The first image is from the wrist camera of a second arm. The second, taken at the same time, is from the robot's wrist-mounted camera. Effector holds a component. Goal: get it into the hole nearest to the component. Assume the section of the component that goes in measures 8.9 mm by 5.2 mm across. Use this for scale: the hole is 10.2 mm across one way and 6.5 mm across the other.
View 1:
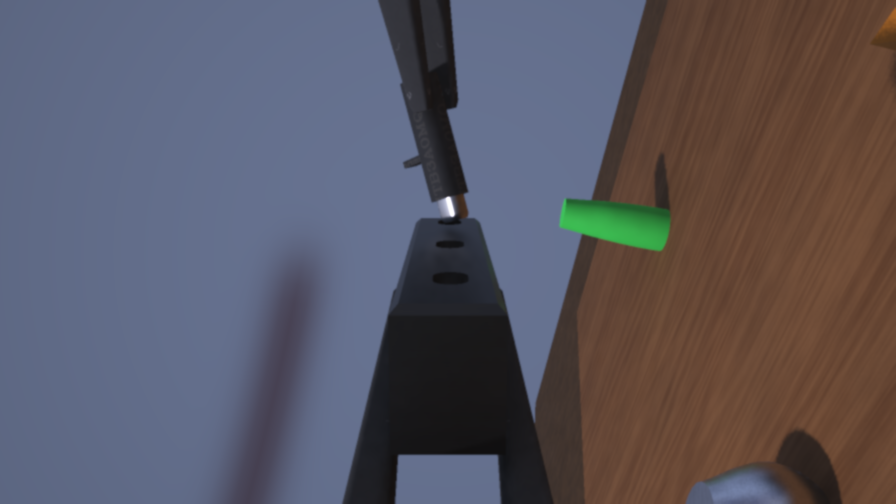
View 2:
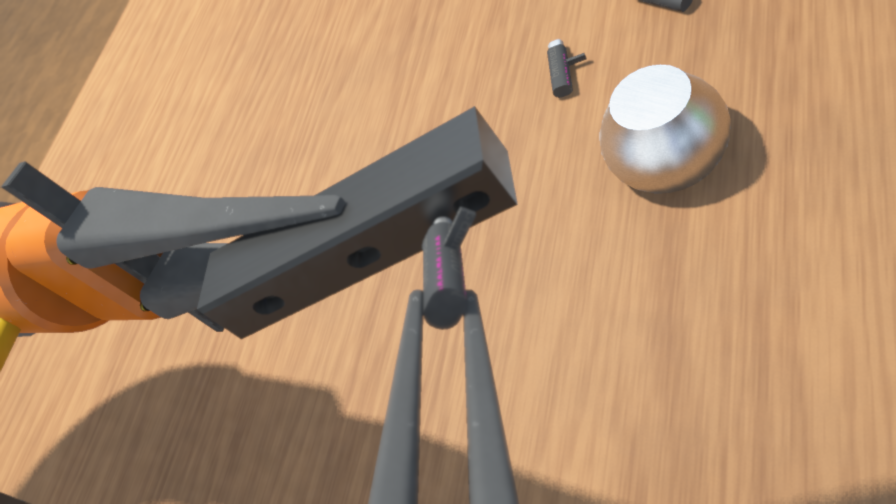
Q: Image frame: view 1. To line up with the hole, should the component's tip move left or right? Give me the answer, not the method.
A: Left

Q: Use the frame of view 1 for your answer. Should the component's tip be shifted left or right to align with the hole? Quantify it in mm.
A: 1.7 mm left

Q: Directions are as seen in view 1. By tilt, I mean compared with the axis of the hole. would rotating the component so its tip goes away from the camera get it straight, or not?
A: yes
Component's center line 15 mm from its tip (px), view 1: [441, 164]
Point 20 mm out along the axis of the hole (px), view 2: [478, 259]
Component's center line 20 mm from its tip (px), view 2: [442, 268]
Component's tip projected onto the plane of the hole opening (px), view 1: [456, 228]
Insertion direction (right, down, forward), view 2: [-0.06, -0.72, 0.69]
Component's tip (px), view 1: [456, 220]
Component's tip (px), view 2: [440, 229]
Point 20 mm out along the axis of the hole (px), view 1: [449, 148]

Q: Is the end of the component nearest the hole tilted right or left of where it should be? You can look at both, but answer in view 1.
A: right

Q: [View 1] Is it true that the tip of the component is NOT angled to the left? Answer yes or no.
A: yes
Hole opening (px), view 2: [471, 203]
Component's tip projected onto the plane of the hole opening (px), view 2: [440, 224]
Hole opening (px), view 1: [449, 222]
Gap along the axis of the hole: 2.0 mm

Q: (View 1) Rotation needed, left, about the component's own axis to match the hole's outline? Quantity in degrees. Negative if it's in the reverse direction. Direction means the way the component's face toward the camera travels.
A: +34

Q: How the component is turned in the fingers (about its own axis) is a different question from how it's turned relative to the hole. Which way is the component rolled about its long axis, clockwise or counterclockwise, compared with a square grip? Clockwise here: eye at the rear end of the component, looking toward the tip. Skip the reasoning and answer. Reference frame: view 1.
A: Clockwise

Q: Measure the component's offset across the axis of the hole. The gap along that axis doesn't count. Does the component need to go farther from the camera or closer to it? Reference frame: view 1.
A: Farther from the camera, by 10.6 mm.

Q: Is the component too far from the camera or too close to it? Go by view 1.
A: Too close to the camera, by 10.6 mm.

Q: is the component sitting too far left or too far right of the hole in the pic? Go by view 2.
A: too far left

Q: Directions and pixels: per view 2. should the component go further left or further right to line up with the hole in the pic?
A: further right
